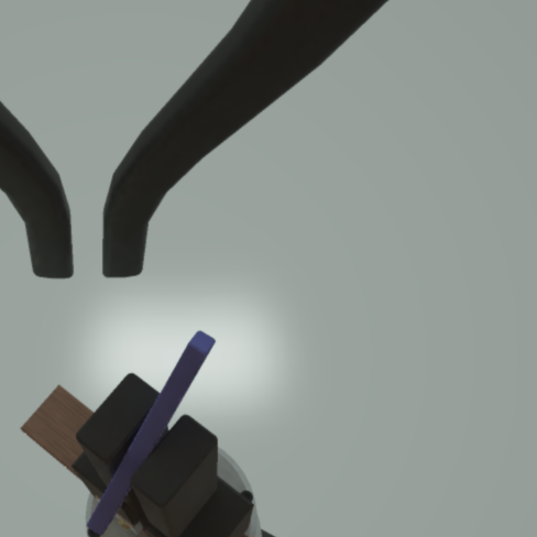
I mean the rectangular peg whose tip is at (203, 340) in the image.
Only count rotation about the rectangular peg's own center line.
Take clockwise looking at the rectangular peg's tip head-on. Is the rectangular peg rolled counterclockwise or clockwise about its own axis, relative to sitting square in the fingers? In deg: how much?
counterclockwise, 11.8°
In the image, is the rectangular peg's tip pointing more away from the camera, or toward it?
toward
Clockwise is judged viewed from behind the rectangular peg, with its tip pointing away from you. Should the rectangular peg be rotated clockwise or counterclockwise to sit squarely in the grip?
counterclockwise
